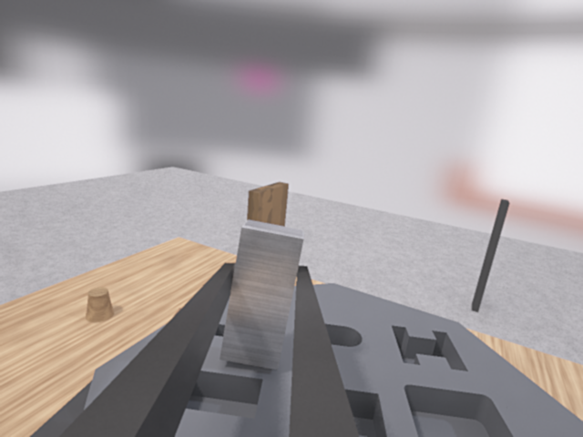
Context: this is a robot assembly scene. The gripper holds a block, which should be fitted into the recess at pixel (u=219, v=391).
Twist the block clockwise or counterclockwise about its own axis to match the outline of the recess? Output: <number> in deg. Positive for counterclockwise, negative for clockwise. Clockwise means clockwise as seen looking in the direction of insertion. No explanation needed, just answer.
-2.2

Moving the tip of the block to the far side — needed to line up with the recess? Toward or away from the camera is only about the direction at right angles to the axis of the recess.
No

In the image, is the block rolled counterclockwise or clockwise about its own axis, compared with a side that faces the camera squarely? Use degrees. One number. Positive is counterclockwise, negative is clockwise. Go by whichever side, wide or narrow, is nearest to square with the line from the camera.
-2.0

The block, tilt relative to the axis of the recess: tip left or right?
Left

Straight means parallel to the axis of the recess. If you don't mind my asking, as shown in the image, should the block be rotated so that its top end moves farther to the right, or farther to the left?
Its top end should move 6.0° farther to the left.

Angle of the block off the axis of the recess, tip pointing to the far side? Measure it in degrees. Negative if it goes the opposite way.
-6.1

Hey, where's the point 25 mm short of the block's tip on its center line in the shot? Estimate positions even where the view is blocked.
[260, 305]

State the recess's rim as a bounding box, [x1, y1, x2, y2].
[169, 368, 263, 418]

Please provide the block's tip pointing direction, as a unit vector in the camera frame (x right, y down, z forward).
[-0.18, 0.97, 0.18]

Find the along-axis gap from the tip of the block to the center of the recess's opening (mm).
1.9

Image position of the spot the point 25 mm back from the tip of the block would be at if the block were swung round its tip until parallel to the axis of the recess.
[253, 308]

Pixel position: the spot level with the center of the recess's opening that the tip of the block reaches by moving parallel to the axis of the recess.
[250, 360]
